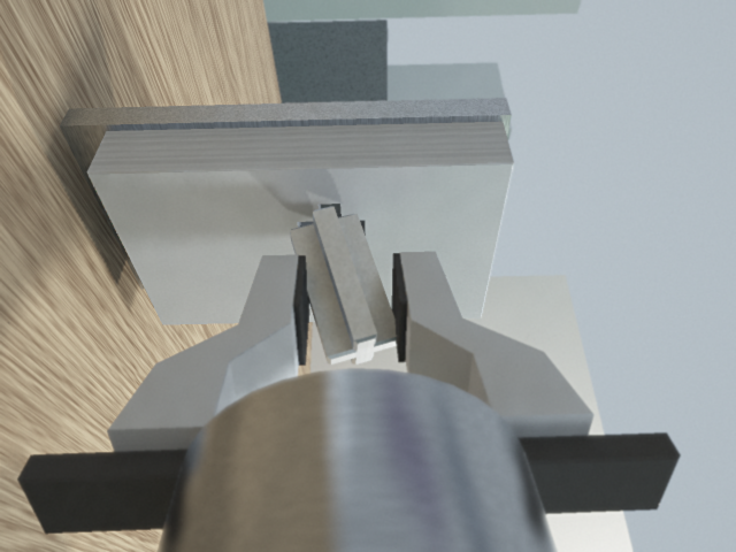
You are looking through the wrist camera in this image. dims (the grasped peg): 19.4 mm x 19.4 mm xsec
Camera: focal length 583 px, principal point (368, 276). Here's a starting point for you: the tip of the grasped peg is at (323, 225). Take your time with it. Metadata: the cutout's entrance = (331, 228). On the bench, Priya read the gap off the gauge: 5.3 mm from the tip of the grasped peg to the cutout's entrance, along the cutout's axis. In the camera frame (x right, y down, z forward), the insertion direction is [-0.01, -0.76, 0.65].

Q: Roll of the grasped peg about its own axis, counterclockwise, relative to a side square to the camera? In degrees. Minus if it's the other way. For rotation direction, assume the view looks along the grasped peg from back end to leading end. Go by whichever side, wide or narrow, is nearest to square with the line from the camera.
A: -8
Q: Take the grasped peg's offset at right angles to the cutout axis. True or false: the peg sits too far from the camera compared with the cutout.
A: False
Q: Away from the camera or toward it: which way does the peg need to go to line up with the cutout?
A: away
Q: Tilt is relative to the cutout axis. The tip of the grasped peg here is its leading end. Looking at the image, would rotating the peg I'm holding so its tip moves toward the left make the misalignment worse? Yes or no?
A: Yes
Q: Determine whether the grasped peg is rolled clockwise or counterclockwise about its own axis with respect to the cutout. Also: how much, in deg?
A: Clockwise, 2°
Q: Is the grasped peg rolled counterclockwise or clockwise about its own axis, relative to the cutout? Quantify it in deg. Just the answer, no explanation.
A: Clockwise, 2°
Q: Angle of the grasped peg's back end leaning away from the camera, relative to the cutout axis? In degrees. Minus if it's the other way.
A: 15
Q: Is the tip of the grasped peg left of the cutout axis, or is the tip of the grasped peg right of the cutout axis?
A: Left
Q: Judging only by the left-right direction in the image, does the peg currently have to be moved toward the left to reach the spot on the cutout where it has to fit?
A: No
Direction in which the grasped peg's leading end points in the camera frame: [-0.30, -0.87, 0.39]
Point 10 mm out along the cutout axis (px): (330, 253)
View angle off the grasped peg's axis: 61°
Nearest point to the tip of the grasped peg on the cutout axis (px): (331, 241)
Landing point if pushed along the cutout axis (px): (323, 212)
